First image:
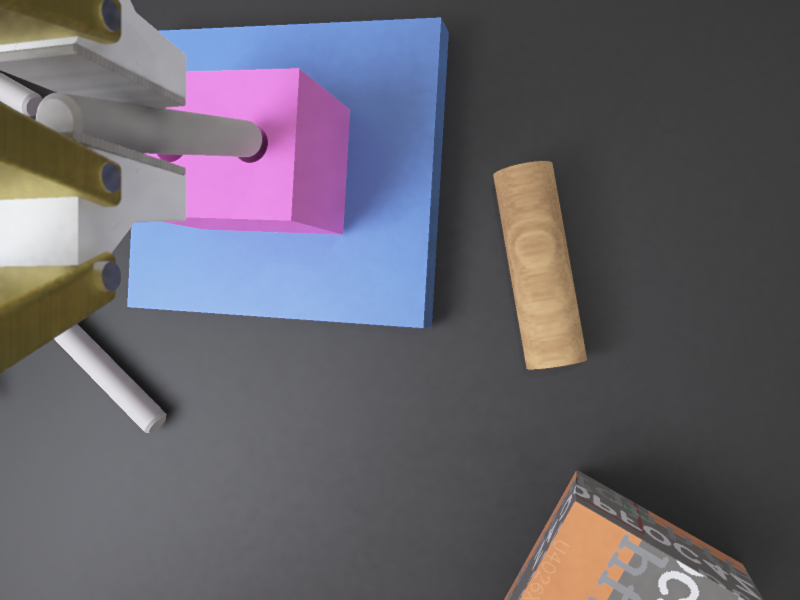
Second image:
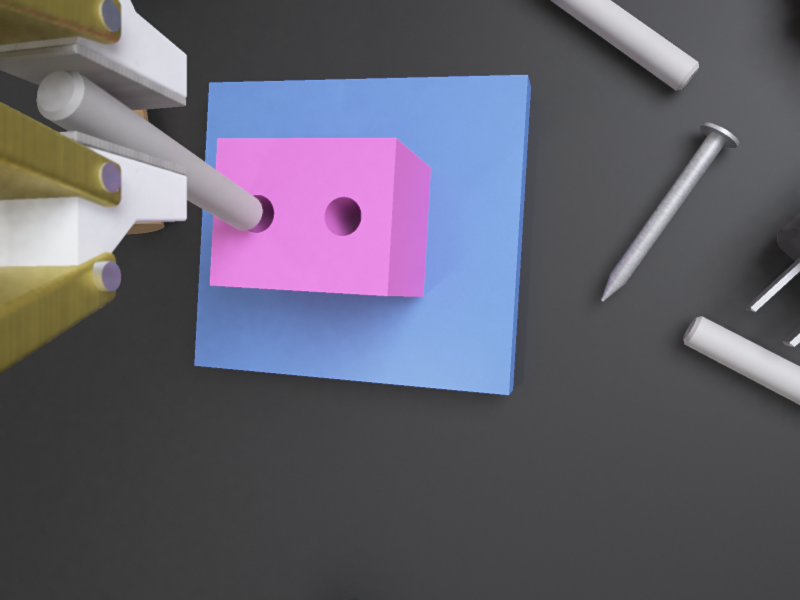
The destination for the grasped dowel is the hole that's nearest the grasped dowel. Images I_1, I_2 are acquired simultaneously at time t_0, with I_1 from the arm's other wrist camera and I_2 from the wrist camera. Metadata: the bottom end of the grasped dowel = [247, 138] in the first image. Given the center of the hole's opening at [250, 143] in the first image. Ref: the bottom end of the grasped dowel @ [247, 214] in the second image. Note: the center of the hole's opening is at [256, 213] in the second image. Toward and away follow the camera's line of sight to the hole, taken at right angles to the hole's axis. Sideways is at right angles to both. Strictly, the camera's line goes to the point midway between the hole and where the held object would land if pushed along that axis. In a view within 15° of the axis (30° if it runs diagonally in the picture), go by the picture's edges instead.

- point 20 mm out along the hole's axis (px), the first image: [209, 124]
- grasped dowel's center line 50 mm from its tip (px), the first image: [119, 127]
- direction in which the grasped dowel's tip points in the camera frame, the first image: [0.25, -0.18, 0.95]
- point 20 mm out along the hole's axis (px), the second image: [216, 203]
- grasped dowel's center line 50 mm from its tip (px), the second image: [120, 132]
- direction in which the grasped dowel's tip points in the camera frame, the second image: [0.25, 0.18, 0.95]
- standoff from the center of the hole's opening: 3.4 mm
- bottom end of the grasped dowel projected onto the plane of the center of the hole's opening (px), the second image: [253, 215]
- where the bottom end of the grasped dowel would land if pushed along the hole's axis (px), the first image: [253, 141]
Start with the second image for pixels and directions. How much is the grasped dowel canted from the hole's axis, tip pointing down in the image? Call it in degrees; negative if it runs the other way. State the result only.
10
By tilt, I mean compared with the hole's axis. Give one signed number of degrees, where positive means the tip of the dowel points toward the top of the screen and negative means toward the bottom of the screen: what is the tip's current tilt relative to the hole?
-10
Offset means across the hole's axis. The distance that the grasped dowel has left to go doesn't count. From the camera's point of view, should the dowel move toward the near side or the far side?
Toward the near side.
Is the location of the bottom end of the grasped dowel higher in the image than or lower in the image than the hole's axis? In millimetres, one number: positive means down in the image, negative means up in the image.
0.7
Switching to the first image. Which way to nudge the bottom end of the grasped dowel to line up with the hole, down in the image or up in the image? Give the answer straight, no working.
down
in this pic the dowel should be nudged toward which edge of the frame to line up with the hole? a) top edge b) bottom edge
b
